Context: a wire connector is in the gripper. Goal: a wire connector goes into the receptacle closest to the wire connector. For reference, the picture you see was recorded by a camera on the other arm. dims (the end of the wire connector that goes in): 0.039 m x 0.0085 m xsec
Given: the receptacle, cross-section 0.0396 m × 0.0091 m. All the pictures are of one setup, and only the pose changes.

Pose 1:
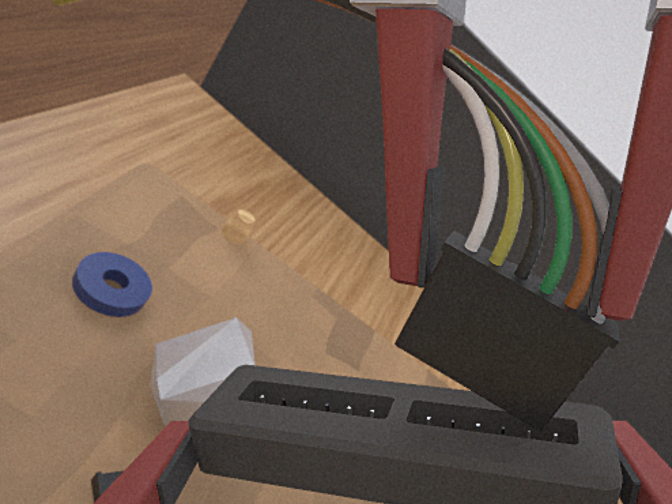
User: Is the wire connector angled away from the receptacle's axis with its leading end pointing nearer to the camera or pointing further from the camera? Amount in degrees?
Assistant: further, 1°

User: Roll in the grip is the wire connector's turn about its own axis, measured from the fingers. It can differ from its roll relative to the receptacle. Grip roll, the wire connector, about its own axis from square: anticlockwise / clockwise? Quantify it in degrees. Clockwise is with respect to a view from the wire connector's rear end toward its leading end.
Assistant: anticlockwise, 1°

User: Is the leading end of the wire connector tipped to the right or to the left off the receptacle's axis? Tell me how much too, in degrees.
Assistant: left, 26°

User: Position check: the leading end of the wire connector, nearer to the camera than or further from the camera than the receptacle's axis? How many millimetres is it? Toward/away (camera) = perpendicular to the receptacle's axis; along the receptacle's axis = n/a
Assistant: further, 3.0 mm

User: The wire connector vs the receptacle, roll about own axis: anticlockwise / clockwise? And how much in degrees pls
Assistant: clockwise, 5°

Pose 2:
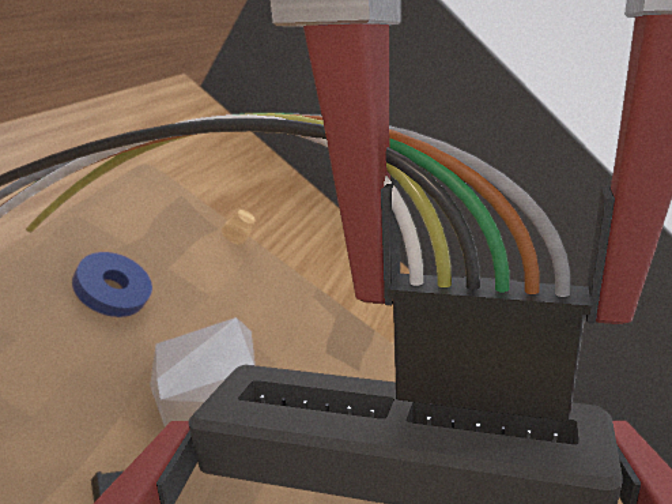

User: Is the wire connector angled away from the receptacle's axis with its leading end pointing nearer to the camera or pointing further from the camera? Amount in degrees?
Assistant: 0°

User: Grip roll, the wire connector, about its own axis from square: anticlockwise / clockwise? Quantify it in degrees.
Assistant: 0°

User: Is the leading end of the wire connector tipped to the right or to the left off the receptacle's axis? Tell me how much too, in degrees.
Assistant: 0°

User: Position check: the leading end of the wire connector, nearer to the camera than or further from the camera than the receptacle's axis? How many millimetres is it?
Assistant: nearer, 1.0 mm

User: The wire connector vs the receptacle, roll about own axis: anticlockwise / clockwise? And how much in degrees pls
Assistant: 0°
